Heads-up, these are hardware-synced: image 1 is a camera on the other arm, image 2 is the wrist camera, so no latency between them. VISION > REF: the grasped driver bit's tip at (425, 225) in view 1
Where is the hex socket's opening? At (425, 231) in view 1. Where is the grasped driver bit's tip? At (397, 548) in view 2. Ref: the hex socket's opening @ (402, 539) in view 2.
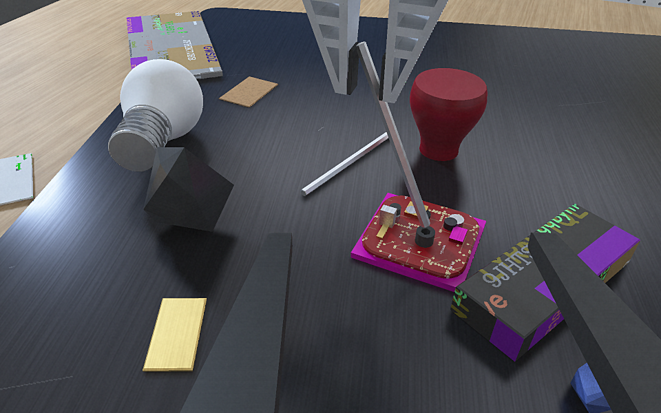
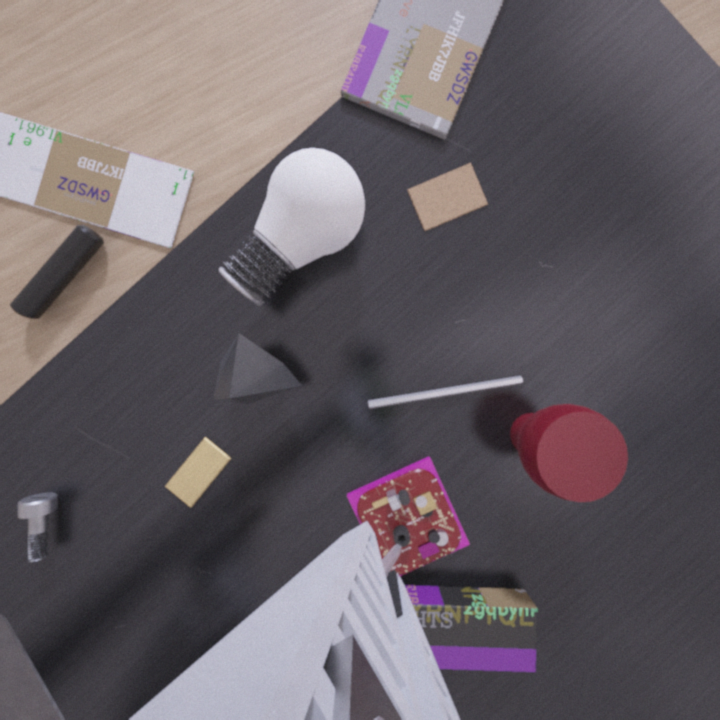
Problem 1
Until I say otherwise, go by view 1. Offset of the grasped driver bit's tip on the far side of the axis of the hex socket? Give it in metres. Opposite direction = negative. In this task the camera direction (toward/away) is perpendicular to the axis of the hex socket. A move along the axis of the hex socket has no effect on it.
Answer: -0.003

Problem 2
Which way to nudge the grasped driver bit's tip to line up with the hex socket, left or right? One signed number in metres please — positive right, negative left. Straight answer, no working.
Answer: 0.000

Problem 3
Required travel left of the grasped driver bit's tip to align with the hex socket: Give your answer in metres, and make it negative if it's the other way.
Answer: 0.000

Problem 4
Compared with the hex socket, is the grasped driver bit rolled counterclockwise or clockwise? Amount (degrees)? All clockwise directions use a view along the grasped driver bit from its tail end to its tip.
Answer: Hard to tell from this view: probably between 18 deg clockwise and 11 deg counterclockwise. I'd look again from closer, or from another side.

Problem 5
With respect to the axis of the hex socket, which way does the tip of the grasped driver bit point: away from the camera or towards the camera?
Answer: towards

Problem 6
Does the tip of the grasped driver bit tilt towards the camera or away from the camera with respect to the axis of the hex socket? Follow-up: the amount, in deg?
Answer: towards, 6 deg

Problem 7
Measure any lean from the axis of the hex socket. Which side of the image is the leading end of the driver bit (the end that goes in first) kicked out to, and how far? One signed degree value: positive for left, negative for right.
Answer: -25°

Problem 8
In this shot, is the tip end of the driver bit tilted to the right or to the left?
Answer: It's tilted to the right.
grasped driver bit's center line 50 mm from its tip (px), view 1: (389, 125)
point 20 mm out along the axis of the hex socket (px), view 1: (432, 196)
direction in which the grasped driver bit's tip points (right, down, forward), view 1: [0.37, 0.83, 0.42]
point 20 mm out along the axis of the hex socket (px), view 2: (406, 562)
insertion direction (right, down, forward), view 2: [0.01, 0.00, 1.00]
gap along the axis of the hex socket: 0.006 m
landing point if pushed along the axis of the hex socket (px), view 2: (396, 541)
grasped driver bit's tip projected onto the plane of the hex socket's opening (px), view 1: (424, 235)

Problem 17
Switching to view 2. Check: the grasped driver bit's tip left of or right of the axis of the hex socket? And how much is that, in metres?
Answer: left, 0.003 m

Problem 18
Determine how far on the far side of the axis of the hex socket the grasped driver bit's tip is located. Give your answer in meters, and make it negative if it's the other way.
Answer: 0.001

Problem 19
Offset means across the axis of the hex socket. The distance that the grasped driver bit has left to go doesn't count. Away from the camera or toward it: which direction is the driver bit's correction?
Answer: Toward the camera.

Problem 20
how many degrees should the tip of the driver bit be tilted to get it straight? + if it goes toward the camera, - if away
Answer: +25°
